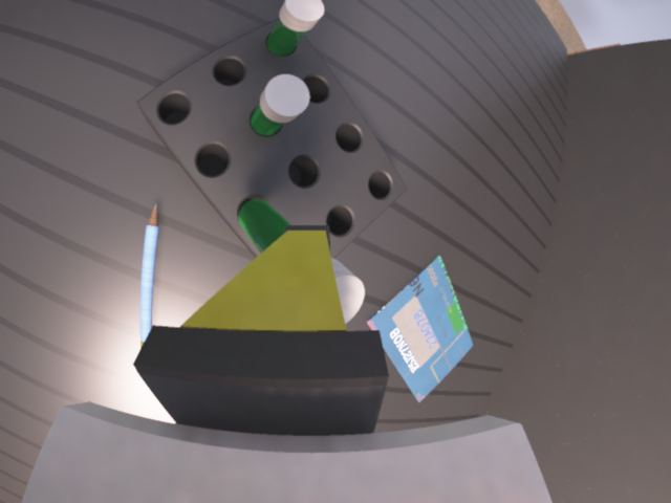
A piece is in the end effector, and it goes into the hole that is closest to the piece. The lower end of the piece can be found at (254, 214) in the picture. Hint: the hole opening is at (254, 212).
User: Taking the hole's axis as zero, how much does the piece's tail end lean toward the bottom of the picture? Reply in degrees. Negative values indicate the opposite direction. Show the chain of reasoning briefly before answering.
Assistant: Tip at (254, 214)
30 mm back along its center line: (273, 235)
If it were straight, that would be at (265, 216)
The difference has a component of 20.3 px toward the bottom of the picture
At about 2.06 px/mm, that's 20.3 / 2.06 = 9.9 mm
Its tail end leans asin(9.9 / 30) = 19° that way, so its tip points toward the top of the picture
=> +19

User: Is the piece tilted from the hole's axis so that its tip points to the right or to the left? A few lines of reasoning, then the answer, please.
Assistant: Tip at (254, 214)
30 mm back along its center line: (273, 235)
If it were straight, that would be at (265, 216)
The difference has a component of 8.0 px to the right
At about 2.0 px/mm, that's 8.0 / 2.0 = 4.0 mm
Its tail end leans asin(4.0 / 30) = 8° that way, so its tip points to the left
=> Left

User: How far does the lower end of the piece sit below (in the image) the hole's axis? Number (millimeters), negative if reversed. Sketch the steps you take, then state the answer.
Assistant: Tip at (254, 214), hole at (254, 212)
Gap along the axis ≈ 23.0 mm
Pushed straight in, it lands at (248, 213)
Its miss has a component of 1.1 px toward the bottom of the picture
Scale that way ≈ 1.54 px/mm
Offset = 1.1 / 1.54 = 0.7 mm
=> +0.7
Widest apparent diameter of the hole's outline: 32 px
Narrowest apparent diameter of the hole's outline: 31 px
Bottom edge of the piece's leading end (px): (253, 229)
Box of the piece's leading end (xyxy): [239, 199, 269, 229]
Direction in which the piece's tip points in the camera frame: [-0.53, -0.44, 0.72]
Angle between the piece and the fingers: 29°
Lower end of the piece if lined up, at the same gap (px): (261, 213)
